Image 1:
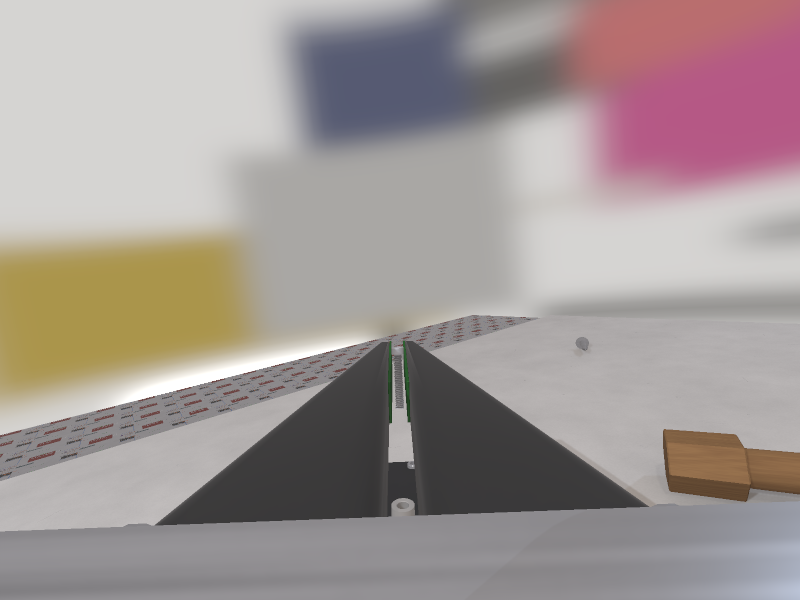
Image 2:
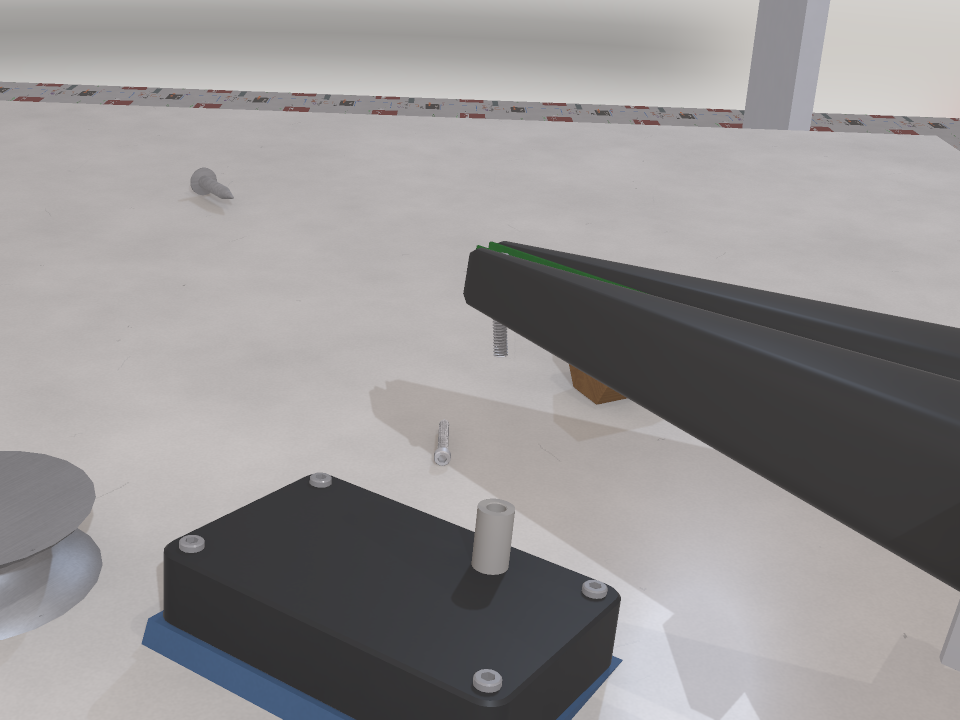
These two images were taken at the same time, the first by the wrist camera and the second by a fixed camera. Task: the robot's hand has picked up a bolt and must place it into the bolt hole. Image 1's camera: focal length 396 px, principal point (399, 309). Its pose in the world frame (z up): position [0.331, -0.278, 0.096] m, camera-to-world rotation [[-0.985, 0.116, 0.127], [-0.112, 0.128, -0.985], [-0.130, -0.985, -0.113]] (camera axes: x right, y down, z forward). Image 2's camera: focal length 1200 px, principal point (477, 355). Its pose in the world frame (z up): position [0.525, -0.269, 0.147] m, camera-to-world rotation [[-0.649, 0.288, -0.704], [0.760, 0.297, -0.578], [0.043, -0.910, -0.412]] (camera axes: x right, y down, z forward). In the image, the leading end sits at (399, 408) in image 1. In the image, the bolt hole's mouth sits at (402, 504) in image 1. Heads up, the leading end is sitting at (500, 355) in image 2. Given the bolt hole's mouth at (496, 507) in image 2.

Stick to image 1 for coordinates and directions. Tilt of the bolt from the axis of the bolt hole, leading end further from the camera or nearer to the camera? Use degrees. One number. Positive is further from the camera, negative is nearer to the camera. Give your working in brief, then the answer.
Leading end at (399, 408)
20 mm back along its center line: (397, 348)
If it were straight, that would be at (397, 350)
The difference has a component of 1.8 px further from the camera
At about 0.64 px/mm, that's 1.8 / 0.64 = 2.8 mm
Its rear end leans asin(2.8 / 20) = 8° that way, so its leading end points nearer to the camera
Answer: -8

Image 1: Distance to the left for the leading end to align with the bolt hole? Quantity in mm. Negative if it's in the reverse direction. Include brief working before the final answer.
Leading end at (399, 408), bolt hole at (402, 504)
Gap along the axis ≈ 32.9 mm
Pushed straight in, it lands at (403, 499)
Its miss has a component of 0.5 px to the right
Scale that way ≈ 2.91 px/mm
Offset = 0.5 / 2.91 = 0.2 mm
Answer: 0.2

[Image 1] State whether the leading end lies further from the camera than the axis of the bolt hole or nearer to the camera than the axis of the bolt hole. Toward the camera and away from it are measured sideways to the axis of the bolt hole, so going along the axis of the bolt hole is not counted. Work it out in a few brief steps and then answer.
Image 1: leading end at (399, 408), bolt hole at (402, 504)
Image 2: leading end at (500, 355), bolt hole at (496, 507)
Let g be the gap along the axis, d the offset away from image 1's camera, and s the offset to the right in image 1
s ≈ 0.2 mm
In image 1 it looks 29.3 mm out along the axis: 0.84 g + 0.54 d = 29.3
In image 2 it looks -2.5 mm across the axis (right is positive): -0.87 d + 0.49 s = -2.5
Solving: g = 33.0 mm, d = 3.0 mm
Answer: further
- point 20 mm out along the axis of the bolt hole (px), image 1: (400, 448)
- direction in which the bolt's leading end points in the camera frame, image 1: [0.04, 1.00, -0.03]
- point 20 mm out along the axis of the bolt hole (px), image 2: (506, 419)
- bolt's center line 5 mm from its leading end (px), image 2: (500, 331)
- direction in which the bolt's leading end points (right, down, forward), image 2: [0.03, 0.96, 0.27]
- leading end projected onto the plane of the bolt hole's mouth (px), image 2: (484, 502)
